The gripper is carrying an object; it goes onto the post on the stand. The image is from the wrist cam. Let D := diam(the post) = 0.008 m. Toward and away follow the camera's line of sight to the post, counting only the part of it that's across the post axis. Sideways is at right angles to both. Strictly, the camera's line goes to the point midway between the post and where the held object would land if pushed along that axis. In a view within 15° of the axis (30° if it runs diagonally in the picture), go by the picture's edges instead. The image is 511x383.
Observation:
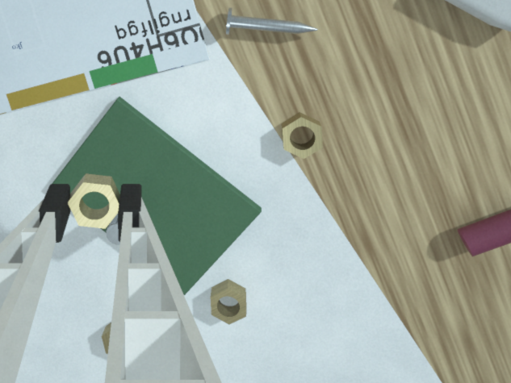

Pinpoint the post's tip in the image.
[117, 234]

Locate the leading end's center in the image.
[96, 195]

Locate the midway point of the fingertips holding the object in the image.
[95, 198]

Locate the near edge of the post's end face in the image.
[122, 225]

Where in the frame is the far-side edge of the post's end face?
[111, 243]

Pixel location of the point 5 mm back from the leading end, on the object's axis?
[94, 203]

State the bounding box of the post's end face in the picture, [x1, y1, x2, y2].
[105, 223, 128, 245]

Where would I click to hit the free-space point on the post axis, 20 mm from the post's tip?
[101, 265]

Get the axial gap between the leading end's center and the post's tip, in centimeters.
2.3 cm

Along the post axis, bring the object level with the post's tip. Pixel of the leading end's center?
[115, 167]

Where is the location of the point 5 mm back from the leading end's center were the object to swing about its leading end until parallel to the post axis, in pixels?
[91, 202]

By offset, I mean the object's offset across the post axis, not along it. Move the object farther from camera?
Yes

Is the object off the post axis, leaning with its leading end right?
no

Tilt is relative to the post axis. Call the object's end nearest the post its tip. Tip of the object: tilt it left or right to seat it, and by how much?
Right by 9.2°
